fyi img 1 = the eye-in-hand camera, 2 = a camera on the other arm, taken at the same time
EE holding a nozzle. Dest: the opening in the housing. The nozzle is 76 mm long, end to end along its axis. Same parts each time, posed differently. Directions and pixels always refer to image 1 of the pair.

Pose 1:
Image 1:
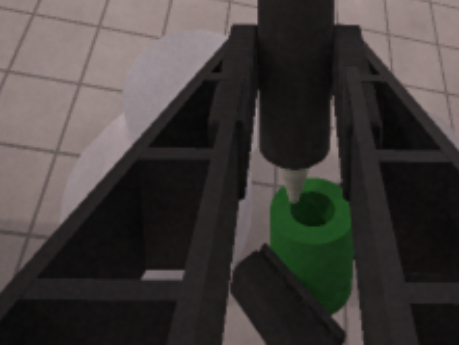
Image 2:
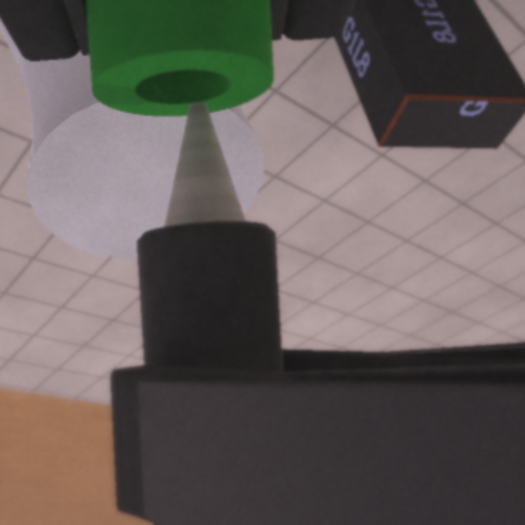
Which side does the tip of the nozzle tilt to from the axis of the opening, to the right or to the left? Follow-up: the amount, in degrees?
0 degrees

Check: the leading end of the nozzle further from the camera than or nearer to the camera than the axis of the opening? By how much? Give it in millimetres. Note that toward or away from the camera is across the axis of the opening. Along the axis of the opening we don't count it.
Further, 2.1 mm
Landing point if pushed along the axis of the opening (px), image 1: (294, 201)
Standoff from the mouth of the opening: 0.6 mm

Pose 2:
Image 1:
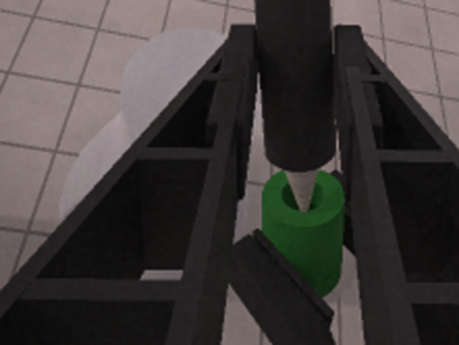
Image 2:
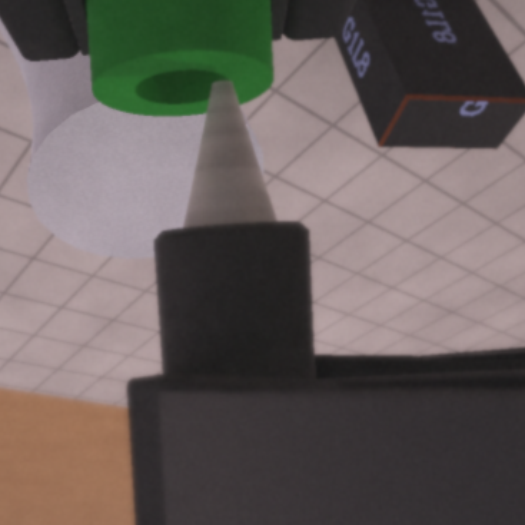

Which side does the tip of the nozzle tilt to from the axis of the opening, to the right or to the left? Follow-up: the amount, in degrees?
Right, 4 degrees

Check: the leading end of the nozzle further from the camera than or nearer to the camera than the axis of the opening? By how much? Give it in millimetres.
Nearer, 6.8 mm
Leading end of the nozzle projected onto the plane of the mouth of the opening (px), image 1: (304, 213)
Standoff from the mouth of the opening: 1.5 mm

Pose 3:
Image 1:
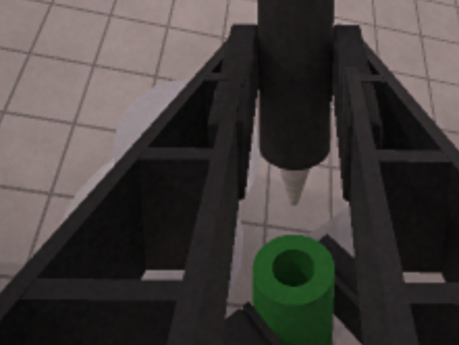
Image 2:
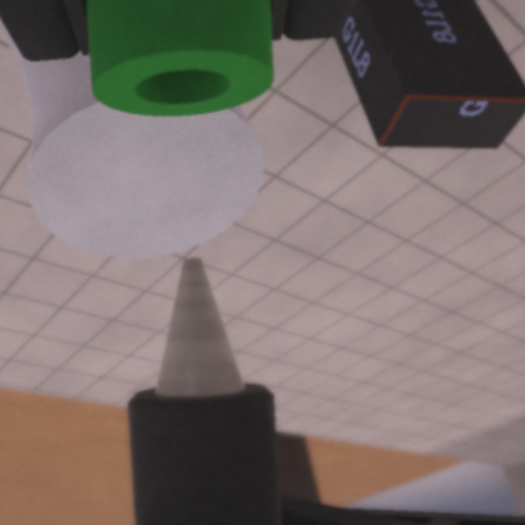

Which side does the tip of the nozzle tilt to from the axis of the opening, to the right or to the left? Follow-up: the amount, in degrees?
0 degrees

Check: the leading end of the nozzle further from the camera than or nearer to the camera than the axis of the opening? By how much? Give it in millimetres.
0.0 mm
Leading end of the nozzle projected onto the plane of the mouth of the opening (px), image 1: (293, 267)
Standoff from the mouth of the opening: 21.1 mm
